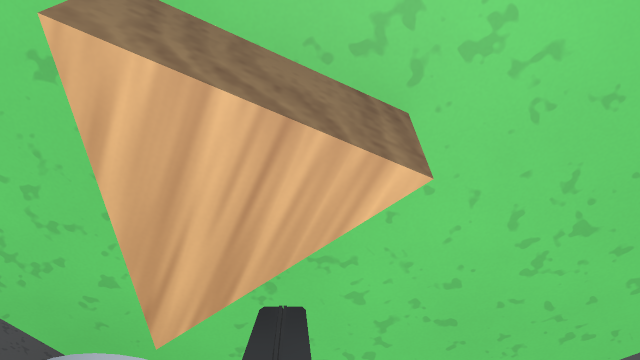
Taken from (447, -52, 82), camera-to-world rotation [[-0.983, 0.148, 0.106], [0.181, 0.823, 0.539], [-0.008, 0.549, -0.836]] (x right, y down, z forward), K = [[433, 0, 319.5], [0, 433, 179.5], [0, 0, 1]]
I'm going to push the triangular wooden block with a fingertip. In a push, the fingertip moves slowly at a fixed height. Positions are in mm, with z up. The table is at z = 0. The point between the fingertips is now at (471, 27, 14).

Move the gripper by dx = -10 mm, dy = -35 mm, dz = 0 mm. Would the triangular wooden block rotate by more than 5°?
Yes.
